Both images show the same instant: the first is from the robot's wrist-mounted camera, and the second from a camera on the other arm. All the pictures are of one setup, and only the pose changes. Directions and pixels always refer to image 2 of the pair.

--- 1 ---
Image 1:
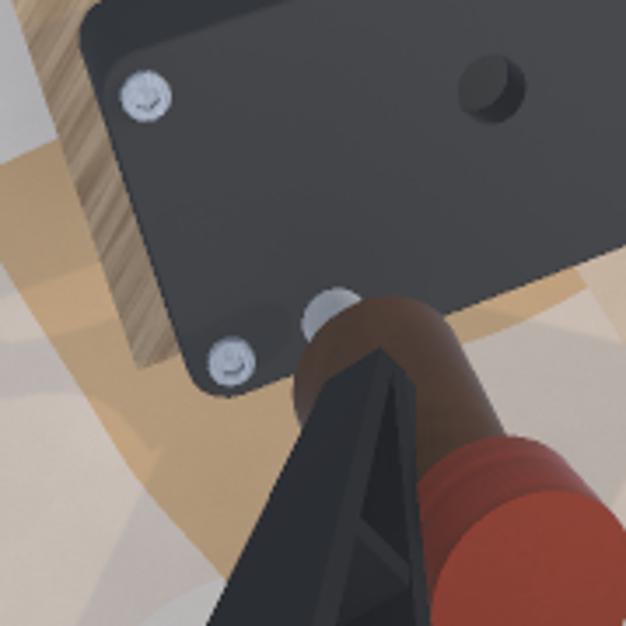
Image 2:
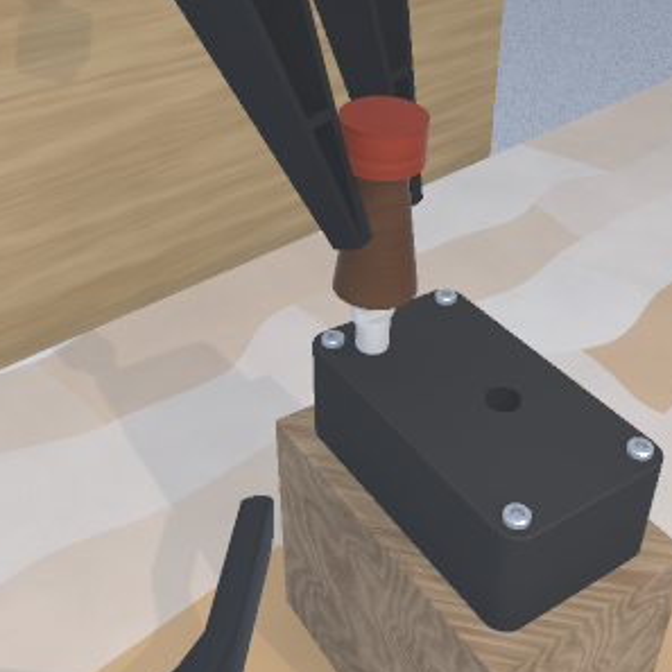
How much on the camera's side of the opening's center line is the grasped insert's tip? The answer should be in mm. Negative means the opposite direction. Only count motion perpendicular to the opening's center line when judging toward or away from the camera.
-10
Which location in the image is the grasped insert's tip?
[372, 344]
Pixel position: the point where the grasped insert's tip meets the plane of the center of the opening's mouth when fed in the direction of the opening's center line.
[371, 364]
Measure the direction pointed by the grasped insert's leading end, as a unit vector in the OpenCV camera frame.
[-0.06, 0.81, 0.59]

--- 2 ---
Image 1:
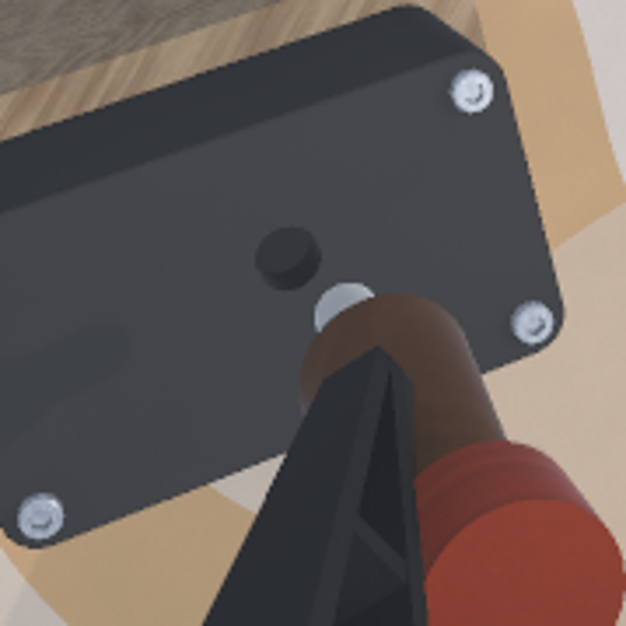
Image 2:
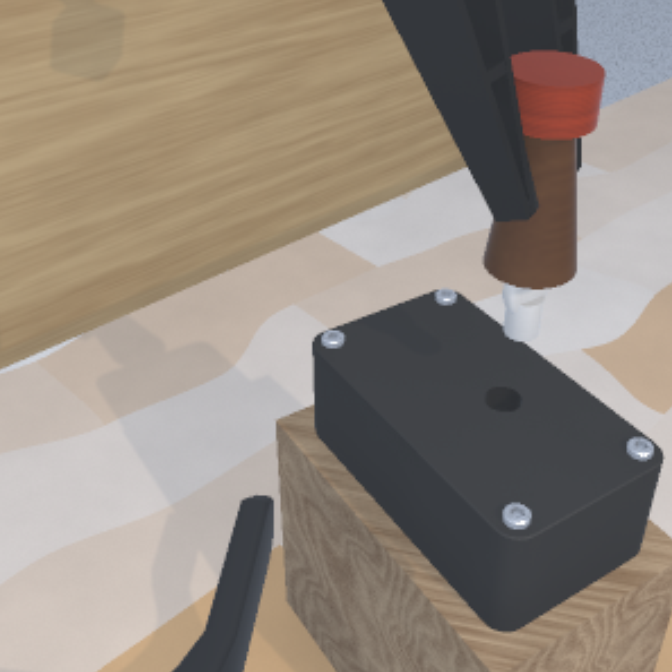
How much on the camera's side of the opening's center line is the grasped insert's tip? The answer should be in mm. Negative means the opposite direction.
2
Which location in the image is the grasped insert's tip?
[521, 331]
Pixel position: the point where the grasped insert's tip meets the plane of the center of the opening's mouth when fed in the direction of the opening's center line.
[512, 404]
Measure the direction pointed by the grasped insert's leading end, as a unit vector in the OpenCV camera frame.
[-0.03, 0.83, 0.56]
